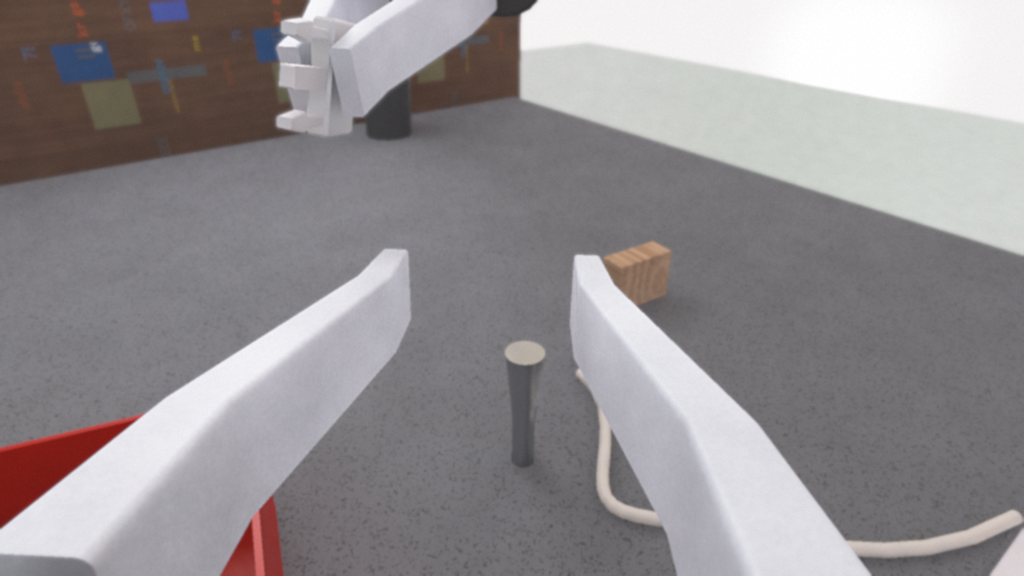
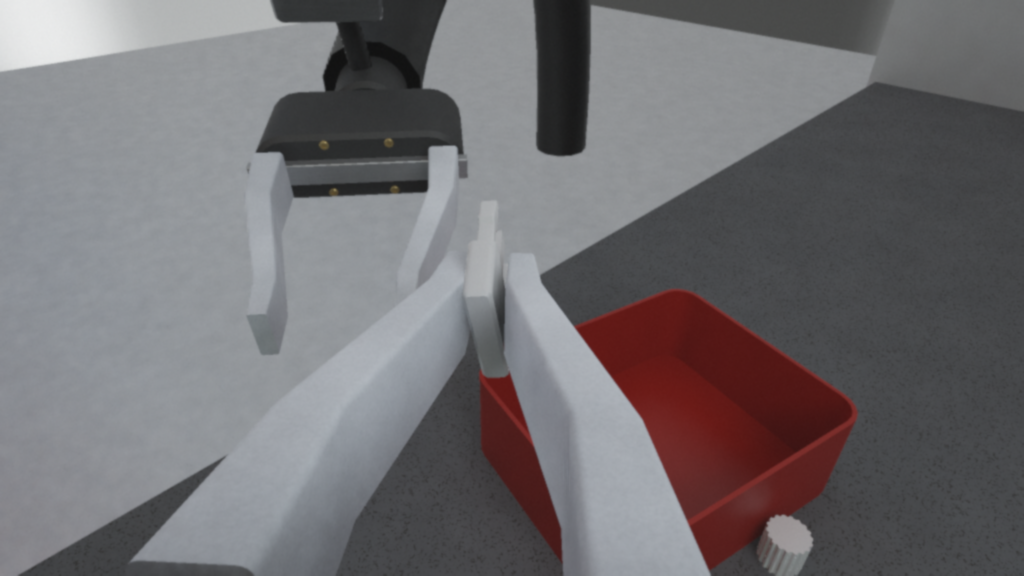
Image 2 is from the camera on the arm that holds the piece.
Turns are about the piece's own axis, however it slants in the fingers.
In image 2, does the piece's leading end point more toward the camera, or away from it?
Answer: Away
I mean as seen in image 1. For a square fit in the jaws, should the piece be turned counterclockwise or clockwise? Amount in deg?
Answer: Counterclockwise, 7.1 degrees
